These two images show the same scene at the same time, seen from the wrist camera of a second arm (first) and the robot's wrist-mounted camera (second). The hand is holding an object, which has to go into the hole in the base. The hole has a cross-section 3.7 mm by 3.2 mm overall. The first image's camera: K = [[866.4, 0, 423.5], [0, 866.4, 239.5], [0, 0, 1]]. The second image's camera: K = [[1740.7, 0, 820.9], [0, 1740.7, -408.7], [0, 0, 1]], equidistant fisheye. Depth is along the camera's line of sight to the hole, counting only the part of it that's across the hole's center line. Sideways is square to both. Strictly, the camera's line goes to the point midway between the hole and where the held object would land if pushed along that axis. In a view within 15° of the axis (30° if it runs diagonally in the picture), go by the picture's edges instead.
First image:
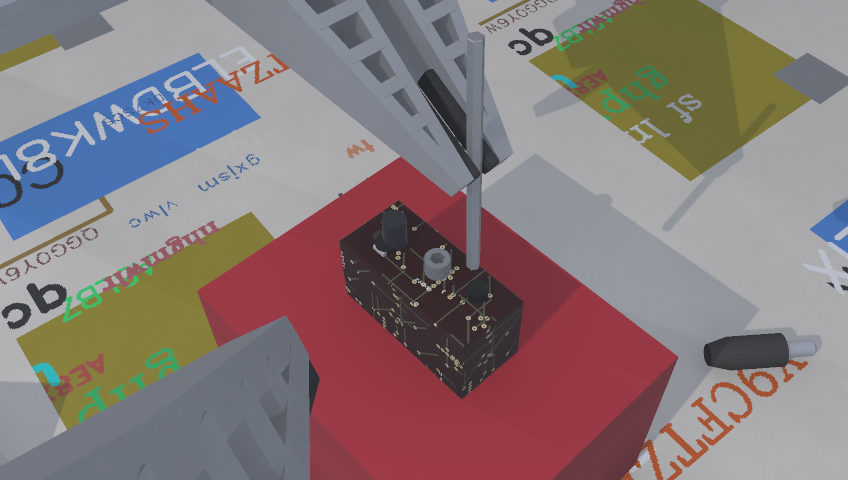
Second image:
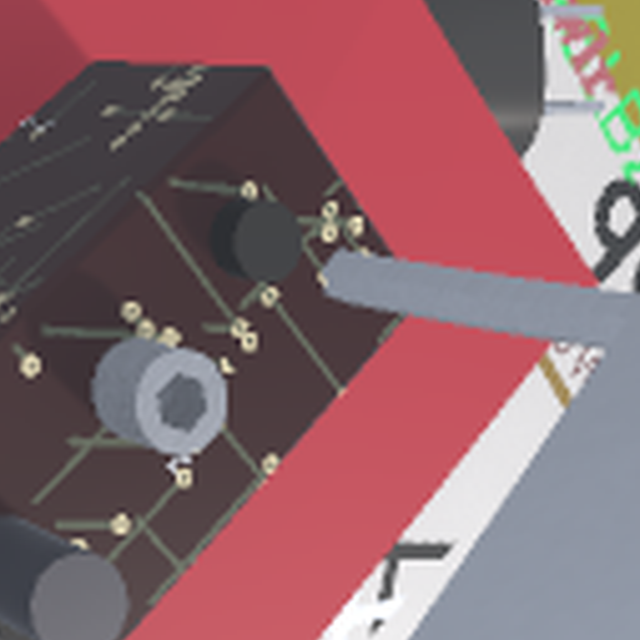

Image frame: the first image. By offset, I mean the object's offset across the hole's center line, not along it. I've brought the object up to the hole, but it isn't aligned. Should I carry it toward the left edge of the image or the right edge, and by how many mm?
The left edge, 8 mm

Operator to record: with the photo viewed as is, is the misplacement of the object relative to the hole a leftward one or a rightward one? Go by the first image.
Rightward

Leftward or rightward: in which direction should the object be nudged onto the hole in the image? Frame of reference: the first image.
Leftward

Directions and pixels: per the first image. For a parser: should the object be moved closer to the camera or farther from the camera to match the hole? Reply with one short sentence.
It should be moved farther from the camera.
